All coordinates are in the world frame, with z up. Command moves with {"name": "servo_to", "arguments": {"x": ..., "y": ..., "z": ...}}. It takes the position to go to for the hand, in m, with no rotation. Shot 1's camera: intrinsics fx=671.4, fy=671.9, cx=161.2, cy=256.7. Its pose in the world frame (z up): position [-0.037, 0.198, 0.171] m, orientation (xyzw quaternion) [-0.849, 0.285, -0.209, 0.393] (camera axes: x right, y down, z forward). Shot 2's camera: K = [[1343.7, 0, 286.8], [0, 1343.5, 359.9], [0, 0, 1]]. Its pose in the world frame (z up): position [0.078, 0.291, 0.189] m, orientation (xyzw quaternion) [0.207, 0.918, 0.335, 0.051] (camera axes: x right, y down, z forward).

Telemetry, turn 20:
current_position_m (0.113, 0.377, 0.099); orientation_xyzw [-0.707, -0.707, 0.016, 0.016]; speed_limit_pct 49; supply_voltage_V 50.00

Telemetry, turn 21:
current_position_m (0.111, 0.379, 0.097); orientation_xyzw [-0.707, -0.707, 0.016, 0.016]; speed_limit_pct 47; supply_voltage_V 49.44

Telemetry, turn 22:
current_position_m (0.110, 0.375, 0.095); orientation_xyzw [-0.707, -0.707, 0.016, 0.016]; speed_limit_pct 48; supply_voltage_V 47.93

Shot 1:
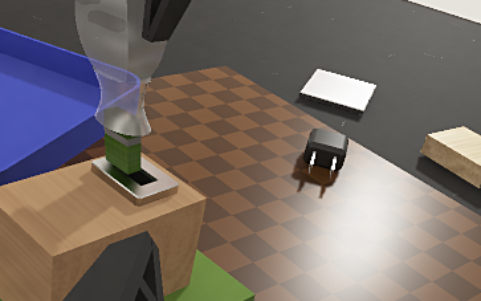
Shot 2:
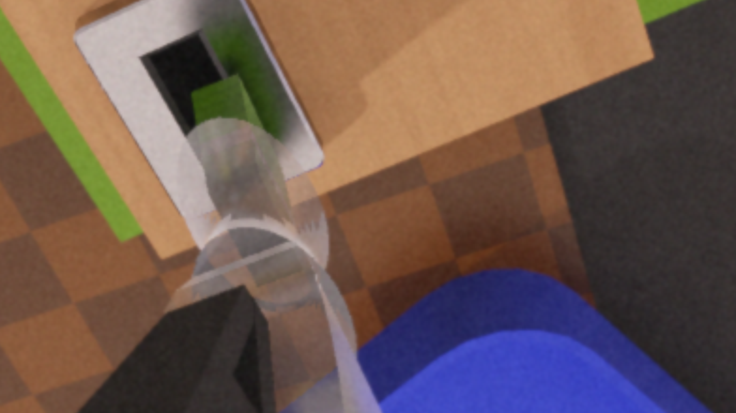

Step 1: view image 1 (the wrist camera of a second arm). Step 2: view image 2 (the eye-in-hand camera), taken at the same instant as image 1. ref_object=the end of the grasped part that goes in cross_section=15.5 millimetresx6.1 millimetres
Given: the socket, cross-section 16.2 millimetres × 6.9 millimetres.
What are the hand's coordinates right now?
(0.110, 0.375, 0.095)
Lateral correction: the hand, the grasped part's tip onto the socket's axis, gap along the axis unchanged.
{"name": "servo_to", "arguments": {"x": 0.113, "y": 0.371, "z": 0.095}}
